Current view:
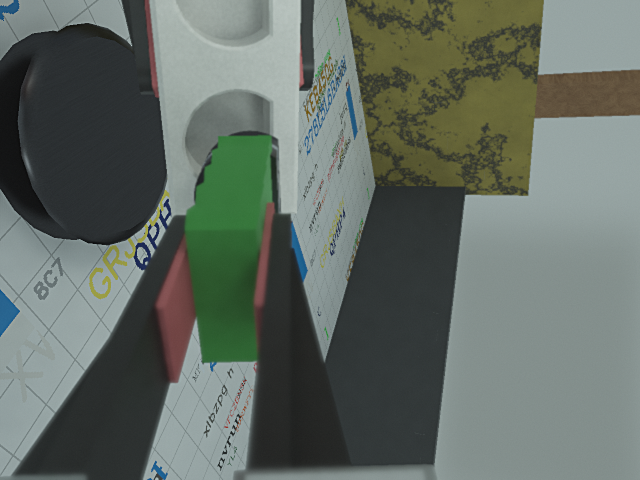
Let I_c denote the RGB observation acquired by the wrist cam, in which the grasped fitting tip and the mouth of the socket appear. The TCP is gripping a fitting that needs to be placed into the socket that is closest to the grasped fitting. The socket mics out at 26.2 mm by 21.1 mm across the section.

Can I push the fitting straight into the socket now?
No. Tilt the fitting's back end 12 deg to the right and 4 deg further from the camera, pivoting on its leading end. Roll it 2 deg clockwise, as seen from its back end. Shift the fitting 7 mm nearer to the camera. Then push it straight in.
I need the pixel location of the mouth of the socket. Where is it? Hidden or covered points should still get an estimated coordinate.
[239, 145]
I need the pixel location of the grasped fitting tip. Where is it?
[252, 176]
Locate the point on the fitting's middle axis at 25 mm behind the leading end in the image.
[243, 220]
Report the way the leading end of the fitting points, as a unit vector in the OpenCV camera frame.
[-0.03, -0.47, 0.88]
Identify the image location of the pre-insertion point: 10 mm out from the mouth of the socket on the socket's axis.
[244, 158]
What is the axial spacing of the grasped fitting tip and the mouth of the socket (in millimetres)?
5 mm
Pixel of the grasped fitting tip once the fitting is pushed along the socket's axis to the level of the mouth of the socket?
[249, 168]
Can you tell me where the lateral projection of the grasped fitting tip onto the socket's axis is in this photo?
[241, 152]
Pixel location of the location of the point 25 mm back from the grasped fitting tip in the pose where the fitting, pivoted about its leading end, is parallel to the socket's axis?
[269, 220]
